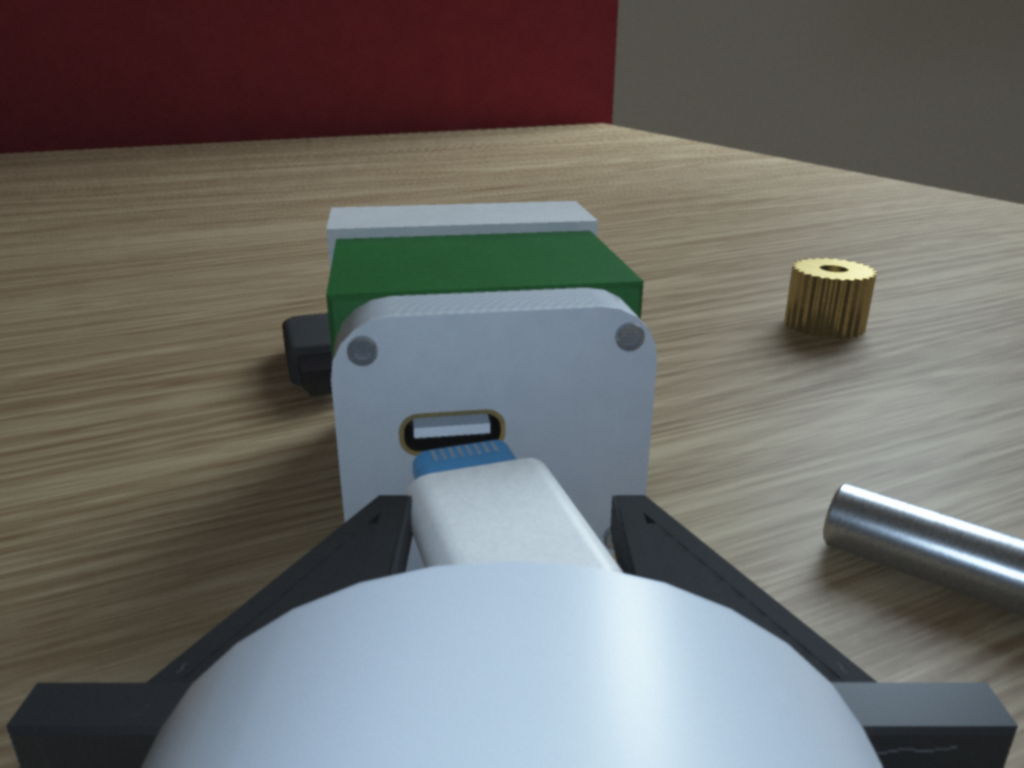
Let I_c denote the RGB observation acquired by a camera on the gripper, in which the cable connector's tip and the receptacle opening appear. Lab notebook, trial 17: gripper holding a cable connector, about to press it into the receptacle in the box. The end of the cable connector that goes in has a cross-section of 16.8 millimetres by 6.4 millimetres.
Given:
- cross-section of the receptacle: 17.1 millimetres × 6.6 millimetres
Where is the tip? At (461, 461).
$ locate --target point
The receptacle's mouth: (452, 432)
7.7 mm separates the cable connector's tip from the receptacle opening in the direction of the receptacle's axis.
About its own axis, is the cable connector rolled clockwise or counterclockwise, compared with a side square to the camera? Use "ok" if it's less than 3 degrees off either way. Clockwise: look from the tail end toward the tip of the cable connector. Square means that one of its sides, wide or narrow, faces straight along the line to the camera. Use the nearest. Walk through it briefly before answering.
Across its tip, its midline runs from (412, 469) to (509, 453)
Square to the camera, that would run from (417, 485) to (505, 437)
So it's rolled about 23° clockwise
Answer: clockwise
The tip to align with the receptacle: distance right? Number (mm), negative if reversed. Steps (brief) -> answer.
Tip at (461, 461), receptacle at (452, 432)
Gap along the axis ≈ 7.7 mm
Pushed straight in, it lands at (457, 440)
Its miss has a component of 3.0 px right
Scale that way ≈ 5.69 px/mm
Offset = 3.0 / 5.69 = 0.5 mm
Answer: -0.5
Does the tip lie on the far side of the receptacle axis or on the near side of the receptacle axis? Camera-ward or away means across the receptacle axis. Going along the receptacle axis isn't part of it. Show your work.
Tip at (461, 461), receptacle at (452, 432)
Gap along the axis ≈ 7.7 mm
Pushed straight in, it lands at (457, 440)
Its miss has a component of 8.0 px to the far side
Scale that way ≈ 5.01 px/mm
Offset = 8.0 / 5.01 = 1.6 mm
Answer: far side
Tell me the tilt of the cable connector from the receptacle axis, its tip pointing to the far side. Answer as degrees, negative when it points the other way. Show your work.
Tip at (461, 461)
20 mm back along its center line: (496, 525)
If it were straight, that would be at (474, 528)
The difference has a component of 3.1 px to the far side
At about 5.71 px/mm, that's 3.1 / 5.71 = 0.5 mm
Its tail end leans asin(0.5 / 20) = 1° that way, so its tip points to the near side
Answer: -1
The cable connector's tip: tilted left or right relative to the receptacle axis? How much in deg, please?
9 degrees left
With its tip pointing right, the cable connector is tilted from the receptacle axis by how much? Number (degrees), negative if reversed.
-9
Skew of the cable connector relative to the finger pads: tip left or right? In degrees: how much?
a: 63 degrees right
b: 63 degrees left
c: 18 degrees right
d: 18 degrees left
d
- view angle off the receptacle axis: 28 degrees
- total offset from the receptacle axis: 1.7 mm
